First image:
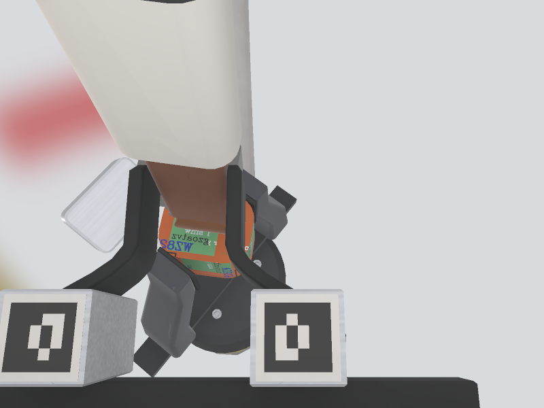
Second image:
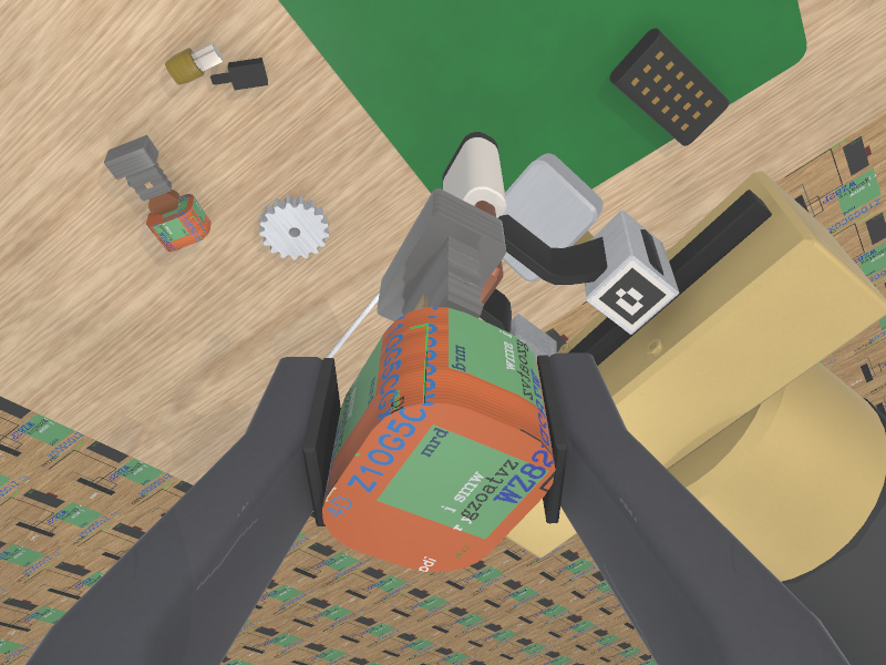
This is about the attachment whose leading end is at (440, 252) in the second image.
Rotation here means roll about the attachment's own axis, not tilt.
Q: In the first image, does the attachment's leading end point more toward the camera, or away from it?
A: Toward
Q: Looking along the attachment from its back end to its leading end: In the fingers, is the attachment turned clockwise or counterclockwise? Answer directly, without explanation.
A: Clockwise
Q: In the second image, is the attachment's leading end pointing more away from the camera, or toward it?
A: Away
